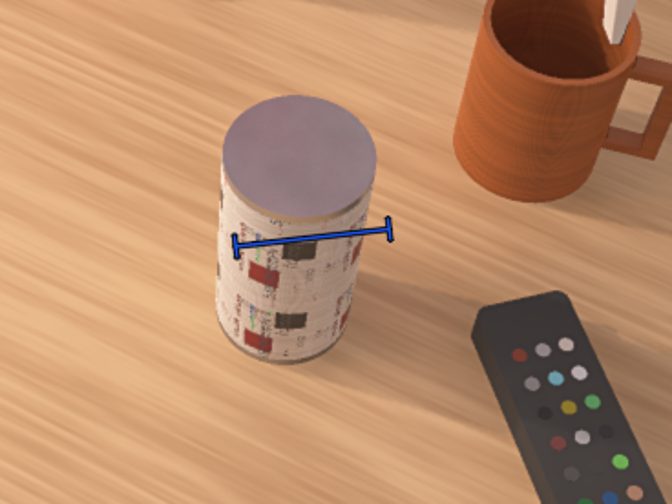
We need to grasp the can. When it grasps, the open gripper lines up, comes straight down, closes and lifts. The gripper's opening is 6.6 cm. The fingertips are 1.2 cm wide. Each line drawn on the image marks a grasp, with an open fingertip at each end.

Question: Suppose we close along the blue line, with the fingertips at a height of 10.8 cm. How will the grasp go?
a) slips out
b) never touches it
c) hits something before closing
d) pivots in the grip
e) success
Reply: a
